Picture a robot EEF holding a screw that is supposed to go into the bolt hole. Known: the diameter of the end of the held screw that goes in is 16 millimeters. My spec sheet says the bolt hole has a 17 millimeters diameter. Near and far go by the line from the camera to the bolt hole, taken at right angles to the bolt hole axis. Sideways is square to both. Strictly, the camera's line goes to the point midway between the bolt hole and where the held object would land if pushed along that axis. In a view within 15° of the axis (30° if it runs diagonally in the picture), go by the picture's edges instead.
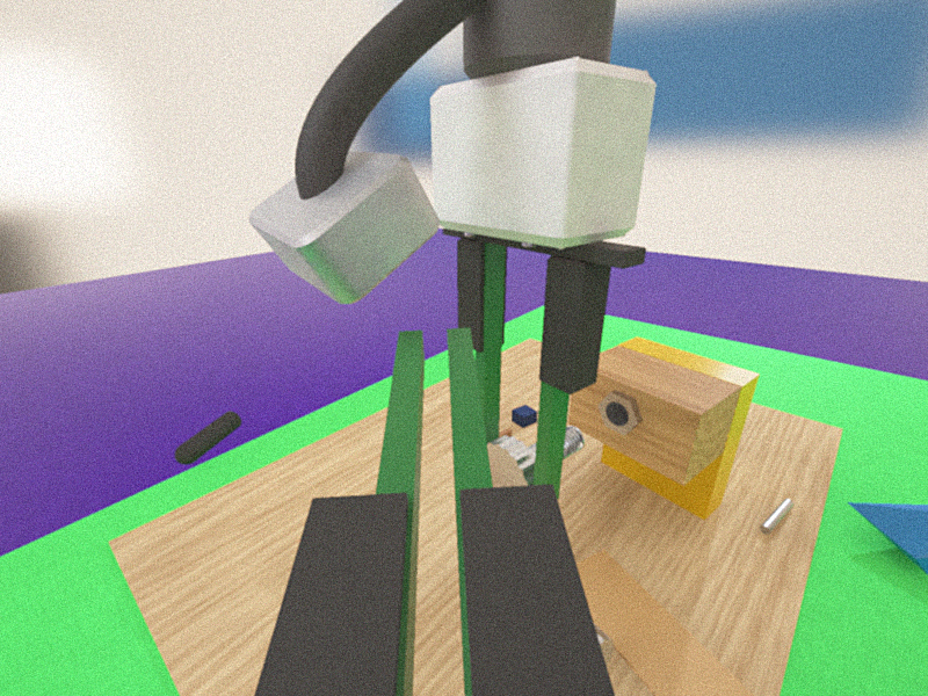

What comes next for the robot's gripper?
It's lined up and straight, so slide it straight in.
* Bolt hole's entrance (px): (616, 414)
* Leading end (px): (574, 437)
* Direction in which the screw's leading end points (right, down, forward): [0.79, -0.26, 0.56]
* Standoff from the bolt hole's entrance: 43.1 mm
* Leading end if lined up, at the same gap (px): (574, 437)
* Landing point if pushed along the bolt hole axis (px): (616, 413)
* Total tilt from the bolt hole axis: 0.4°
